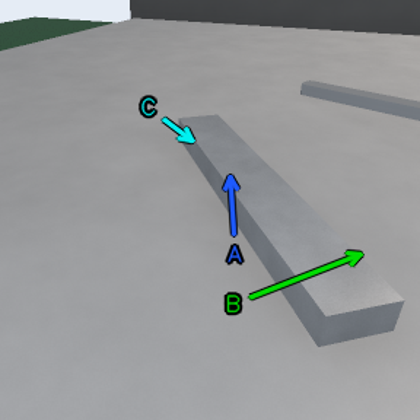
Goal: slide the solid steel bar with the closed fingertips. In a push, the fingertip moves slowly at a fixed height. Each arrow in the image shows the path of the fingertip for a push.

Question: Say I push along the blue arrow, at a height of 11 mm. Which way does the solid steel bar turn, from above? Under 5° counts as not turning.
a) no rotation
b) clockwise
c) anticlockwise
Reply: a
